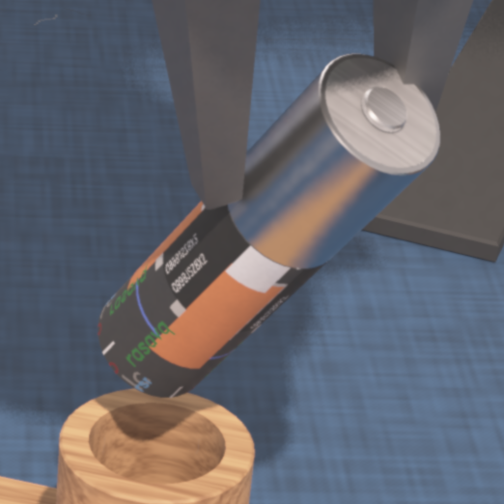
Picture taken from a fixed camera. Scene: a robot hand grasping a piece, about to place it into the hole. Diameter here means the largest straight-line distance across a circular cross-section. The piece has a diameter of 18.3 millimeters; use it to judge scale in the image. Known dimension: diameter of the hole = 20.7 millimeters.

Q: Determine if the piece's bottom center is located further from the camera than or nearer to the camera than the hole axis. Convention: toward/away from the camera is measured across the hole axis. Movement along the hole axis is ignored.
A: Further
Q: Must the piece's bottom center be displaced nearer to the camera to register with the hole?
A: Yes
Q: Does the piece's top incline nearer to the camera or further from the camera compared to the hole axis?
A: Nearer
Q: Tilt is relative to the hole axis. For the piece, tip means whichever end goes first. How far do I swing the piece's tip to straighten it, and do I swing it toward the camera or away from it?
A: 24°, toward the camera
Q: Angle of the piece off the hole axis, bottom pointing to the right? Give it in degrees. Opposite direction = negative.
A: -25
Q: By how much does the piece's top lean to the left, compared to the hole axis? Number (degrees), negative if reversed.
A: -25
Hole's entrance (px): [157, 442]
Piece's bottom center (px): [151, 344]
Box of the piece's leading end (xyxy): [96, 290, 205, 398]
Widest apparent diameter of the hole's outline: 137 px
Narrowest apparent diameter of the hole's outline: 80 px
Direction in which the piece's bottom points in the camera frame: [-0.47, 0.46, 0.75]
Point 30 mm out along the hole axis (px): [171, 272]
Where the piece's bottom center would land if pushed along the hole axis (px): [146, 414]
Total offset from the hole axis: 7 mm
